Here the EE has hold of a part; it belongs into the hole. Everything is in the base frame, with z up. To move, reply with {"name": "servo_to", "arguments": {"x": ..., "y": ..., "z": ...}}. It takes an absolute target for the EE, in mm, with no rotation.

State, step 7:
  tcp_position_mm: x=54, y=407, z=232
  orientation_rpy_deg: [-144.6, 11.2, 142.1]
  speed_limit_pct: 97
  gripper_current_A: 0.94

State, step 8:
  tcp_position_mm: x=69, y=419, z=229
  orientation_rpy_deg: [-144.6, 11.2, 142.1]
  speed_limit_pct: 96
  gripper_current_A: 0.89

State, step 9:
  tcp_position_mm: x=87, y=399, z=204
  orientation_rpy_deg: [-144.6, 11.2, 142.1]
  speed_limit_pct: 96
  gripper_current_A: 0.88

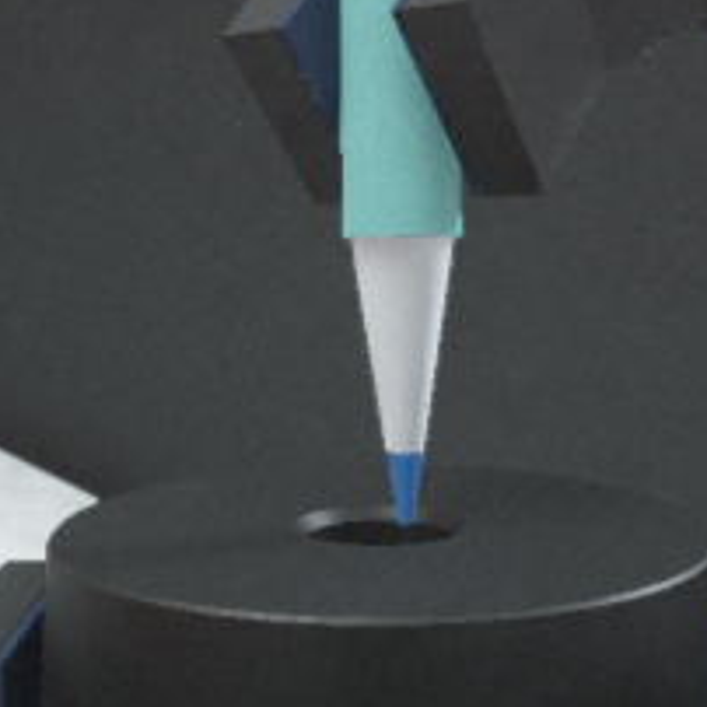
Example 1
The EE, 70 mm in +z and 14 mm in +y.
{"name": "servo_to", "arguments": {"x": 87, "y": 413, "z": 274}}
